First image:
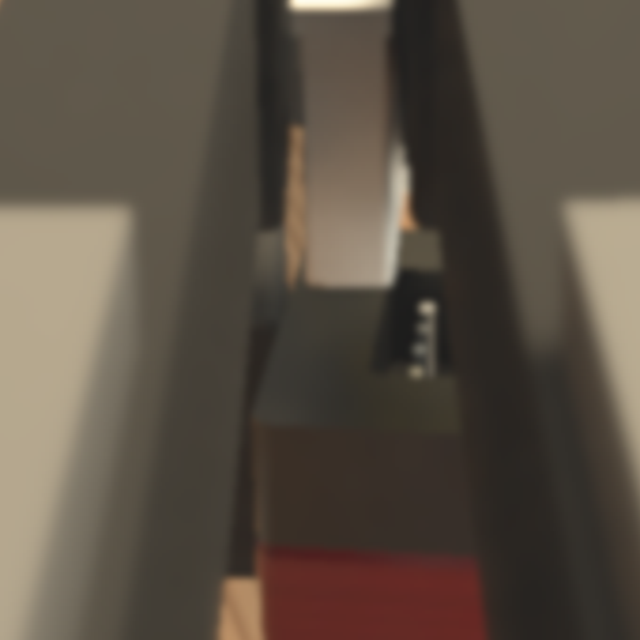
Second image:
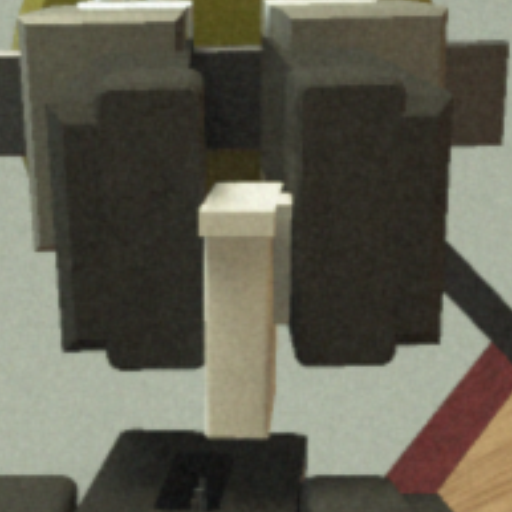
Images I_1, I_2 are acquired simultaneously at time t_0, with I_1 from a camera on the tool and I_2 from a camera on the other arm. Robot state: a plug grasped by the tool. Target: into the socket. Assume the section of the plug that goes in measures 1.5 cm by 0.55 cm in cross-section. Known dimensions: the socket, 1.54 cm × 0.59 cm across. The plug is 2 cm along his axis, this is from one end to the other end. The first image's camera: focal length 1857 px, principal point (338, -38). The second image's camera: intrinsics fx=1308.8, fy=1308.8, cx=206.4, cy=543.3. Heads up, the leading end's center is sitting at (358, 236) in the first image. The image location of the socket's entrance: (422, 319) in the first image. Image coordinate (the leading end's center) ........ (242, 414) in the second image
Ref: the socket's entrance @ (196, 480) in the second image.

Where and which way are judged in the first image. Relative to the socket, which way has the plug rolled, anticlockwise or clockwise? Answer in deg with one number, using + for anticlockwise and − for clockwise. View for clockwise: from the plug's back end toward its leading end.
1.7
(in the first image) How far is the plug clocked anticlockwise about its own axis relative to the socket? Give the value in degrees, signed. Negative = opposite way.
1.7
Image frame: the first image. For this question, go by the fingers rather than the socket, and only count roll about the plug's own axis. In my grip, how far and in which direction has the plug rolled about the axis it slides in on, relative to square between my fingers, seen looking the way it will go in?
5.4° clockwise
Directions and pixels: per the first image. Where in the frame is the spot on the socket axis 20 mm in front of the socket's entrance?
(420, 48)
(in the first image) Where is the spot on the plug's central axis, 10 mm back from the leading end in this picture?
(354, 100)
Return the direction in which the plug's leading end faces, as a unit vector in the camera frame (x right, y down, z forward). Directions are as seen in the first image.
[0.02, 0.95, 0.30]
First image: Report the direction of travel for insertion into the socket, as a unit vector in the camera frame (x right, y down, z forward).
[0.02, 0.95, 0.30]
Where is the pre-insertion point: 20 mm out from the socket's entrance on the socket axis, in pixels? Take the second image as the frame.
(192, 266)
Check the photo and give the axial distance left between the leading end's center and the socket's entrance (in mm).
6.4
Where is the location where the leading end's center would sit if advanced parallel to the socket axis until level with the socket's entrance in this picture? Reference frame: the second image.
(242, 479)
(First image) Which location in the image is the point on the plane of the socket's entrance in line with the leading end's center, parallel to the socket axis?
(359, 319)
